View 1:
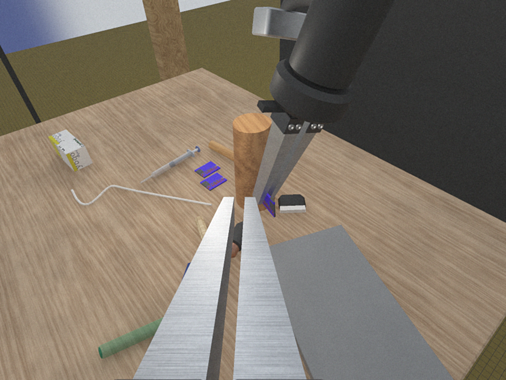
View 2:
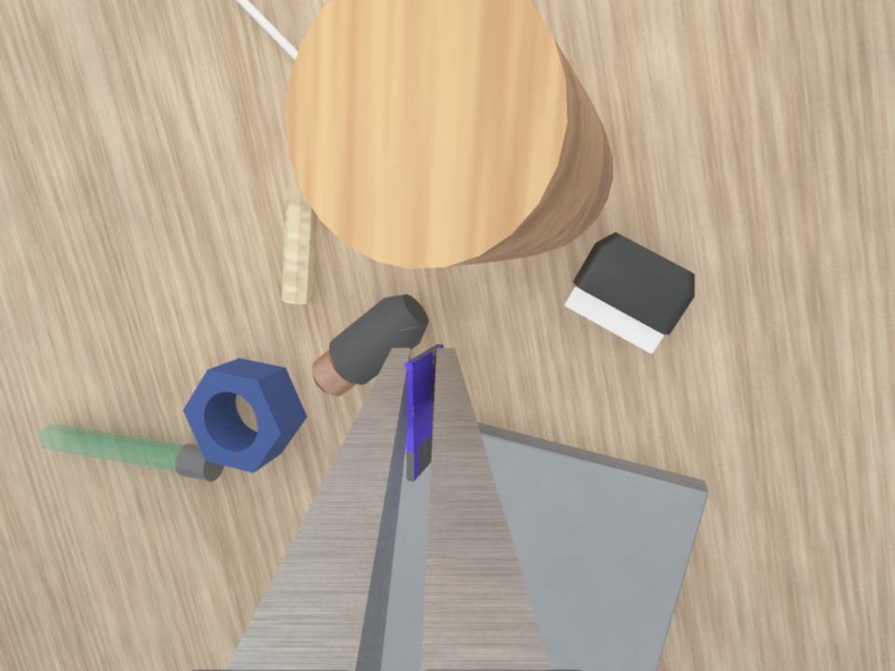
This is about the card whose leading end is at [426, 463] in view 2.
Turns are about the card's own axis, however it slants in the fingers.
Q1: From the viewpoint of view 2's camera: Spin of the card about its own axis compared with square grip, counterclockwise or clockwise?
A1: clockwise

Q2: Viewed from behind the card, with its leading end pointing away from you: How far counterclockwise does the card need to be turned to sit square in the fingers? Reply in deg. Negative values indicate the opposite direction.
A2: 19

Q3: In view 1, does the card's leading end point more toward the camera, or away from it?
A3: toward
